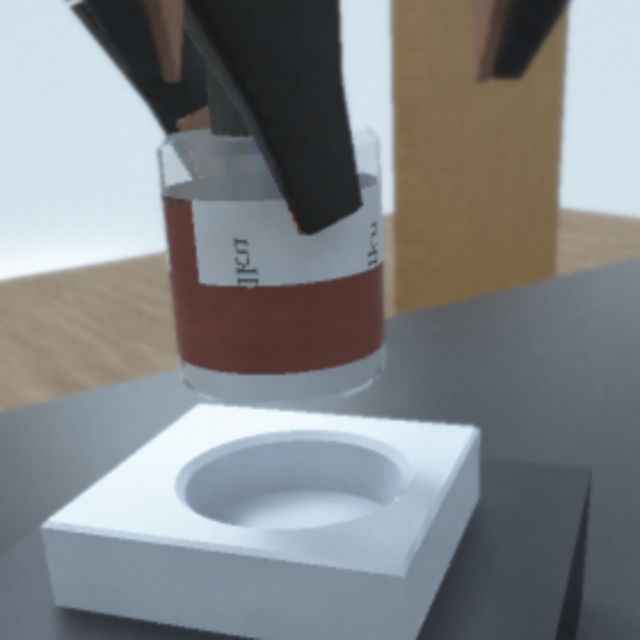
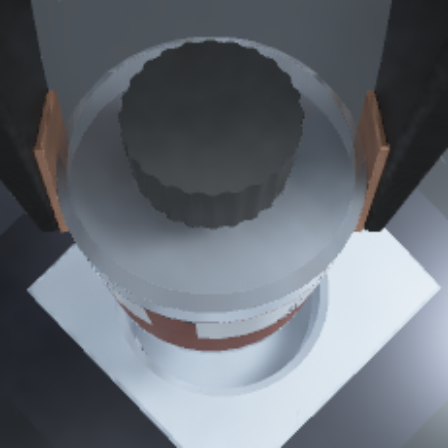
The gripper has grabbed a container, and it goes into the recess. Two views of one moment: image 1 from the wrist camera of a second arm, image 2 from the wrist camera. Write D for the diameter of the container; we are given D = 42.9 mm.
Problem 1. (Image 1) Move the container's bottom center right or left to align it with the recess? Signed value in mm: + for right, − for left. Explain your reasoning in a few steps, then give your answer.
Bottom at [284, 375], recess at [293, 473]
Gap along the axis ≈ 24.2 mm
Pushed straight in, it lands at [290, 479]
Its miss has a component of 3.1 px left
Scale that way ≈ 4.49 px/mm
Offset = 3.1 / 4.49 = 0.7 mm
Answer: 0.7
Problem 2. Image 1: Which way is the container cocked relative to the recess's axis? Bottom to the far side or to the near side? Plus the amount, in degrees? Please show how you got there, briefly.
If it were straight, the container would be seen about 72° from end-on
It's seen about 72° from end-on
Its tail end leans 72 - 72 = 0°
Answer: 0°
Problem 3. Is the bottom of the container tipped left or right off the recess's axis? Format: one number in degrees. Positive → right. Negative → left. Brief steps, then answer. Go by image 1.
Bottom at [284, 375]
30 mm back along its center line: [274, 231]
If it were straight, that would be at [274, 231]
The difference has a component of 0.0 px left
At about 5.05 px/mm, that's 0.0 / 5.05 = 0.0 mm
Its tail end leans asin(0.0 / 30) = 0° that way
Answer: 0
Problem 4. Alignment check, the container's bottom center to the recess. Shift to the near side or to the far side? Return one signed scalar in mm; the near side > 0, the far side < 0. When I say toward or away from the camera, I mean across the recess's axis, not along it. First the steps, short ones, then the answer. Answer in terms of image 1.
Image 1: bottom at [284, 375], recess at [293, 473]
Image 2: bottom at [211, 254], recess at [221, 288]
Let g be the gap along the axis, d the offset away from image 1's camera, and s the offset to the right in image 1
s ≈ -0.7 mm
In image 1 it looks 20.8 mm out along the axis: 0.91 g + 0.41 d = 20.8
In image 2 it looks -2.7 mm across the axis (right is positive): 0.95 d - 0.32 s = -2.7
Solving: g = 24.2 mm, d = -3.1 mm
Answer: -3.1
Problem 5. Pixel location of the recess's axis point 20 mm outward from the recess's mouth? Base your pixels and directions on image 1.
[288, 389]
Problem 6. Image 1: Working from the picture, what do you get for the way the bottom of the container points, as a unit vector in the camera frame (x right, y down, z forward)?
[0.05, 0.92, 0.40]
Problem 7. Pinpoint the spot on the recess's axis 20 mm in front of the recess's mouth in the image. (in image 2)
[223, 267]
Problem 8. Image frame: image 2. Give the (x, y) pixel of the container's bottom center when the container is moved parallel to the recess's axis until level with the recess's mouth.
[211, 281]
